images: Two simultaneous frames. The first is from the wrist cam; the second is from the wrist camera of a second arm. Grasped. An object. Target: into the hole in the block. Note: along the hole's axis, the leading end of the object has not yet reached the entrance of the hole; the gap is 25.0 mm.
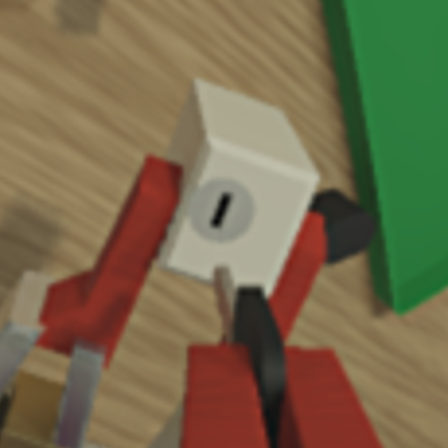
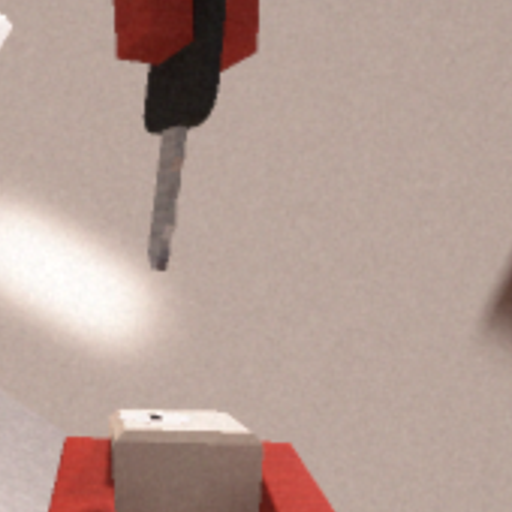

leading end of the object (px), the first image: [218, 275]
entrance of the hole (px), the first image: [221, 210]
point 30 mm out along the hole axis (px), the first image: [232, 267]
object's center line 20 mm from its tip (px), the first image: [235, 333]
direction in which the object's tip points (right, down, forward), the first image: [-0.03, -0.43, 0.90]
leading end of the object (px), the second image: [158, 270]
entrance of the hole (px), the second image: [155, 417]
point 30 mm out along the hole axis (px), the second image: [160, 243]
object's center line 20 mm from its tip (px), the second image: [172, 152]
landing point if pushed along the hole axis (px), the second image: [153, 420]
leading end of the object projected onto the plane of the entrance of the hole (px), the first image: [210, 227]
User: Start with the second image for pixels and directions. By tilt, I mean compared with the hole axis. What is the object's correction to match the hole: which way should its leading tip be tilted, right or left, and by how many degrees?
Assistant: Right, 6 degrees
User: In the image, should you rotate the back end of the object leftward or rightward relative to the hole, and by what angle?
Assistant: Leftward, 6°
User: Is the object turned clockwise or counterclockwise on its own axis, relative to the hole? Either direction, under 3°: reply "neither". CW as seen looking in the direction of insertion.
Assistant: counterclockwise
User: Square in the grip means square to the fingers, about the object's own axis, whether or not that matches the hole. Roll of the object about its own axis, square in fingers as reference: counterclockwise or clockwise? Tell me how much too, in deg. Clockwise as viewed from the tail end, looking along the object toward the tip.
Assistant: 0°
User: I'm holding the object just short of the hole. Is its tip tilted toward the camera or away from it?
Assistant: Away from the camera.
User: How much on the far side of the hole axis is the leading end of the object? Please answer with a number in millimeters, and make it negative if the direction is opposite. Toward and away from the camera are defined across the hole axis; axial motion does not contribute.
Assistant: -3.9
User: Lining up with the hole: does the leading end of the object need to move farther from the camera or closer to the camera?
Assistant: farther
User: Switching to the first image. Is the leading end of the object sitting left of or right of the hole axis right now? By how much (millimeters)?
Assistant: 2.6 mm left
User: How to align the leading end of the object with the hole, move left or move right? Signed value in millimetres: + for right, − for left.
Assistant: 2.6
